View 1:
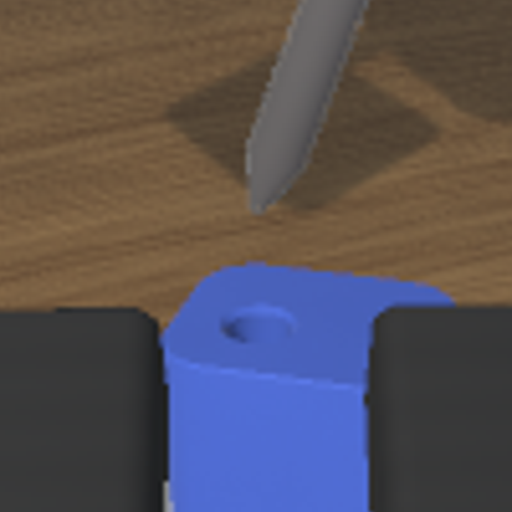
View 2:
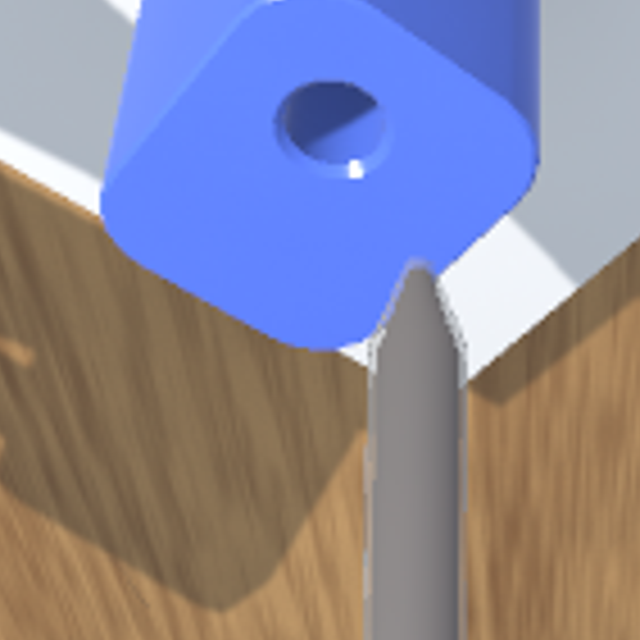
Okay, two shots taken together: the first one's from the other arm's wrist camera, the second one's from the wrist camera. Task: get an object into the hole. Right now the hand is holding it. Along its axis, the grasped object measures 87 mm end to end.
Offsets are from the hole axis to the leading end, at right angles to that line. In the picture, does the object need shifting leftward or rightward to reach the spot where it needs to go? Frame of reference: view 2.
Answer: It needs shifting leftward.

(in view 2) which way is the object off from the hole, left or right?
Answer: right

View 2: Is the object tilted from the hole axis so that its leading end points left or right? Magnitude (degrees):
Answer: left, 3 degrees

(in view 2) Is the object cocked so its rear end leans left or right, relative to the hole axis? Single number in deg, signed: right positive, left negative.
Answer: +3

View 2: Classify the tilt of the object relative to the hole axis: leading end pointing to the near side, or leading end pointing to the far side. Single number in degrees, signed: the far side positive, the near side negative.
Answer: -22

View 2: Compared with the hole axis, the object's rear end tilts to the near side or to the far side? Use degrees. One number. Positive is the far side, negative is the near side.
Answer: +22

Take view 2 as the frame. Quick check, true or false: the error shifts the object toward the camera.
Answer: False

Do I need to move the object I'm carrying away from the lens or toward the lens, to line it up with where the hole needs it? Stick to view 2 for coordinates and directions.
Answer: I need to move it toward the lens.
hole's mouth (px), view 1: x=258, y=324
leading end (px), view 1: x=256, y=211
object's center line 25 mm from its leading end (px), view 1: x=316, y=48
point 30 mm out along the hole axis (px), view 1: x=255, y=126
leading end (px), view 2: x=419, y=262
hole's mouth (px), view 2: x=334, y=130
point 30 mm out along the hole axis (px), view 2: x=309, y=370
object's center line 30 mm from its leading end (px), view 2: x=414, y=588
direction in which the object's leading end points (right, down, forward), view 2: [0.01, -0.98, 0.19]
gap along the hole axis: 13.5 mm
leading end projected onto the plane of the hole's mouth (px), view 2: x=425, y=161
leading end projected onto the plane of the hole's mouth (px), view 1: x=258, y=294

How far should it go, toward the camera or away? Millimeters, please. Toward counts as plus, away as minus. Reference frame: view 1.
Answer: +9.1 mm

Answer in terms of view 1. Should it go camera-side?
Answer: Yes.

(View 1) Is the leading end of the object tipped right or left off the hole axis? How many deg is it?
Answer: left, 20 degrees

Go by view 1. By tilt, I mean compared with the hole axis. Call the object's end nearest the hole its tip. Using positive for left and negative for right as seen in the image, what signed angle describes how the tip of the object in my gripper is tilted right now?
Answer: 20°
